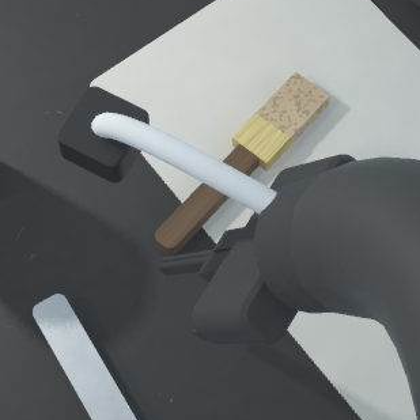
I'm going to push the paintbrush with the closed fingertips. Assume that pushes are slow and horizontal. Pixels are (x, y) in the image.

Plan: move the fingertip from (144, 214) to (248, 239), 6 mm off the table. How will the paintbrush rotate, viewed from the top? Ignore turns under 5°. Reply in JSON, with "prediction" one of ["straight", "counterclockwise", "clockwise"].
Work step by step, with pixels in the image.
In the image, it goes mostly right.
The center of mass is at (248, 155).
The push's line passes below the center of mass.
Pushing right, below the center of mass, turns it counterclockwise.
Answer: {"prediction": "counterclockwise"}
